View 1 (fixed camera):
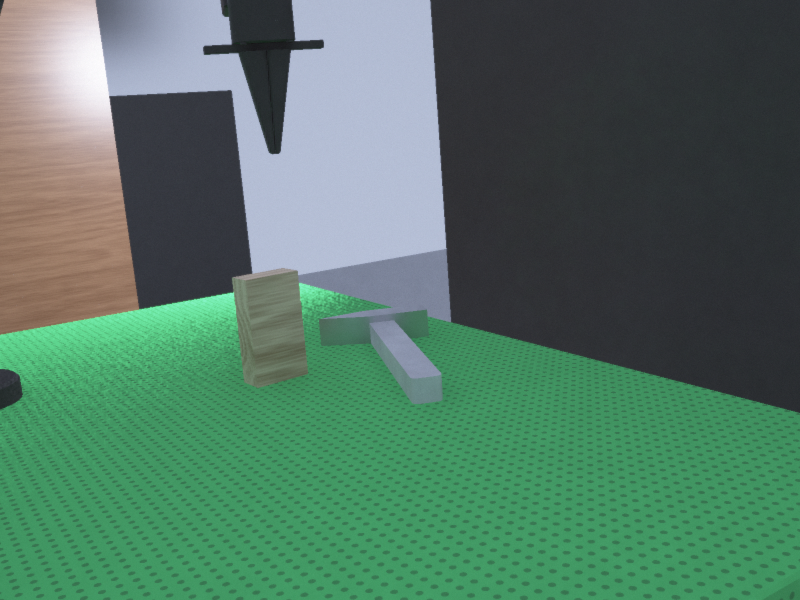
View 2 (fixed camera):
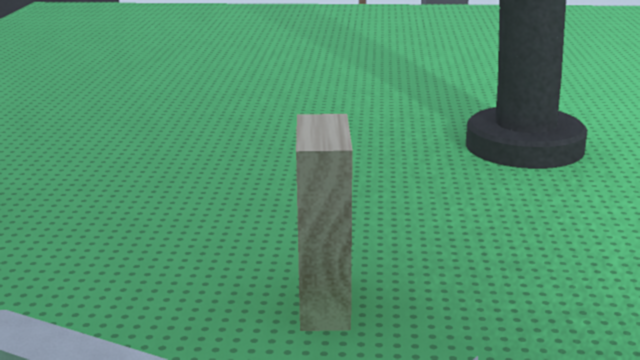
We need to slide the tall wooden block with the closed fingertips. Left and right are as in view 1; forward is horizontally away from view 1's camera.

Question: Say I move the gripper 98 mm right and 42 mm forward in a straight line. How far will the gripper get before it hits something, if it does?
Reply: All the way
